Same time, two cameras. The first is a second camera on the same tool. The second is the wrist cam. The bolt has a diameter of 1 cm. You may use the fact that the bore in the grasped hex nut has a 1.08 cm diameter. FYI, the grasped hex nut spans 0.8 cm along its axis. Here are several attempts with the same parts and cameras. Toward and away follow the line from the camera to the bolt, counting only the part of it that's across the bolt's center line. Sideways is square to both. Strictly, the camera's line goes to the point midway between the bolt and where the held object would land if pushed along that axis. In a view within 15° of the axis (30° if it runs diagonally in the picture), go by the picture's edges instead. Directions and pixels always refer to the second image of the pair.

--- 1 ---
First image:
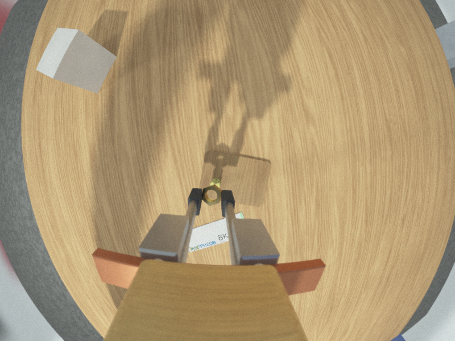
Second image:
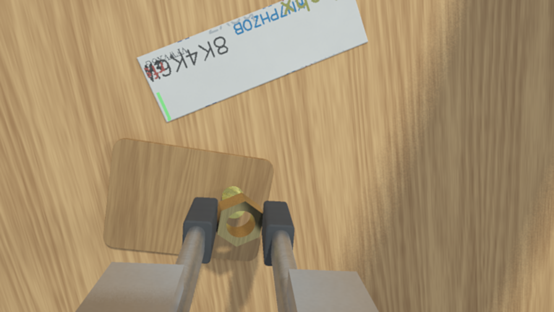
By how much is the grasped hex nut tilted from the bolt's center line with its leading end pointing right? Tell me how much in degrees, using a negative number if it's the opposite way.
-5.0

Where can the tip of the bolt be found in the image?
(234, 208)

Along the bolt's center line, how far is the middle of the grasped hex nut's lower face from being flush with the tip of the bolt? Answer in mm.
17.0 mm

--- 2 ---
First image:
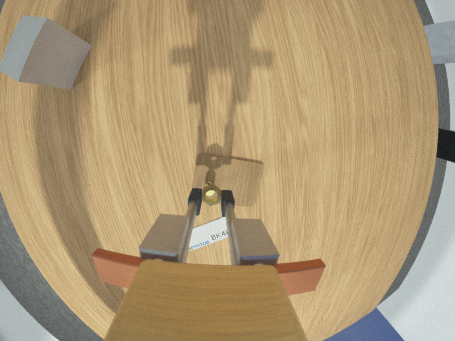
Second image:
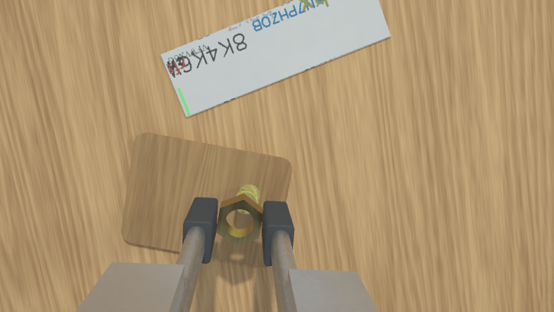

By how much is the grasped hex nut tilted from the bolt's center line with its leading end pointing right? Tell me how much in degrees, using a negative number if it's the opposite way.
-4.8

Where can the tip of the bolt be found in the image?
(245, 202)

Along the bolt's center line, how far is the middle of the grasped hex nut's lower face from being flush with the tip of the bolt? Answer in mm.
11.2 mm

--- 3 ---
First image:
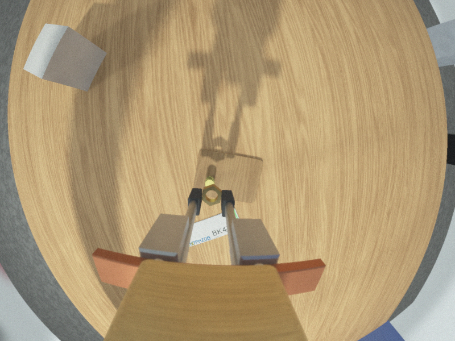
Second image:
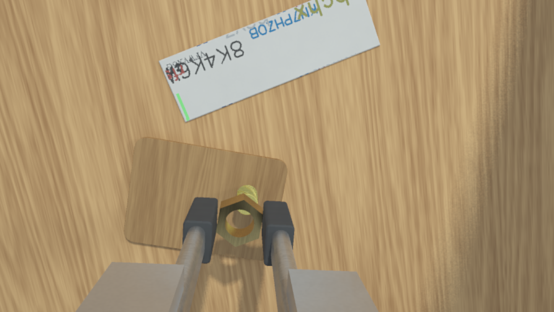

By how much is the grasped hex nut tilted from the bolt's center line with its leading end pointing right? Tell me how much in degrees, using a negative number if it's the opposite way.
-0.9

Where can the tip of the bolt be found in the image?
(246, 204)

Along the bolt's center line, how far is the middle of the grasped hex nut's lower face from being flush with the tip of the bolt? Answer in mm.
22.2 mm

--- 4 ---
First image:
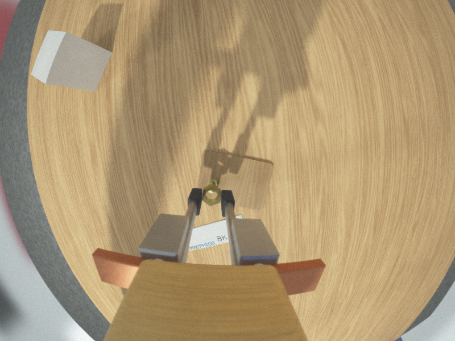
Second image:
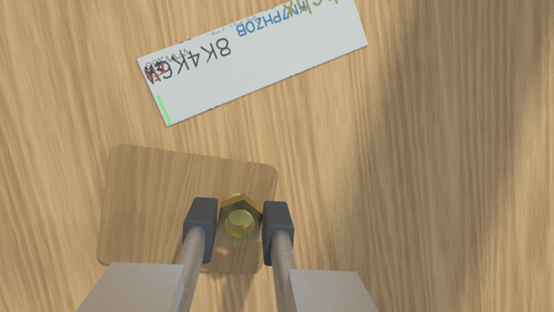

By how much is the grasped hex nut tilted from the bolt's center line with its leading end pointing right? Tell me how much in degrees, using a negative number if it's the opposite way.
+9.3

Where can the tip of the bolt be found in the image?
(241, 214)

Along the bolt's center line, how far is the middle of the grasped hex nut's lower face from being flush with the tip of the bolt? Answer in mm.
7.8 mm

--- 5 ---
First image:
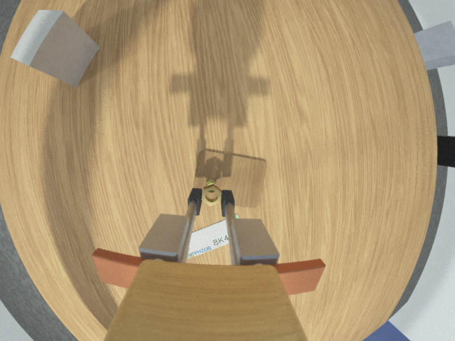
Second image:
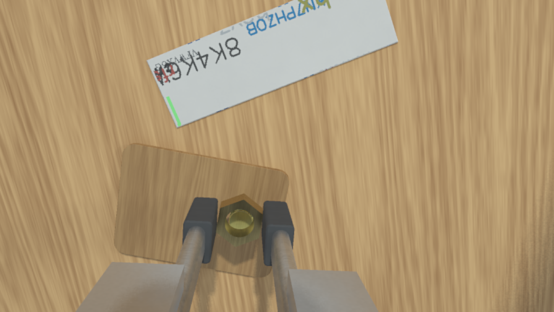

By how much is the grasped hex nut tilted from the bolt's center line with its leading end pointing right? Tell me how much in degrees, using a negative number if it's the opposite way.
-3.7

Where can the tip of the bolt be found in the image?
(240, 222)

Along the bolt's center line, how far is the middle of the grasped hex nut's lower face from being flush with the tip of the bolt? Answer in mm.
3.7 mm
